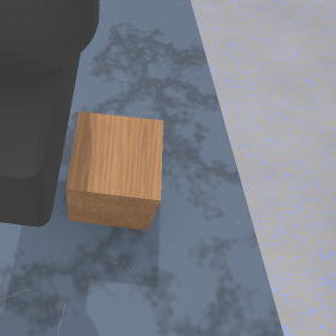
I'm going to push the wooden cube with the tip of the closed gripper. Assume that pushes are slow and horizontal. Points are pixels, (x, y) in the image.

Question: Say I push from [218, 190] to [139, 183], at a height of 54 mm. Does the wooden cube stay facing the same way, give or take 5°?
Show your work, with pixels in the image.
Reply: In the image, it goes mostly left.
The center of mass is at [114, 172]. Projected to the push's height, it's at [116, 156].
The push's line passes below the center of mass.
Pushing left, below the center of mass, turns it clockwise.
Answer: No
